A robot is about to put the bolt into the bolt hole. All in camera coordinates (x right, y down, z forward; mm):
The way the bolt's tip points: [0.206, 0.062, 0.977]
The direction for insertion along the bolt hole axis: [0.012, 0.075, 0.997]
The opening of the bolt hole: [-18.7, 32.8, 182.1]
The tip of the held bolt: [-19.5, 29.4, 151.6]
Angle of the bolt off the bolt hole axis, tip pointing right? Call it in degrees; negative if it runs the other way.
11.2
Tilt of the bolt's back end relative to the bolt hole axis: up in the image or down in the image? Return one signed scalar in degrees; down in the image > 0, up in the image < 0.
0.7
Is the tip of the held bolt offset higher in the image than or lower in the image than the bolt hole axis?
Higher
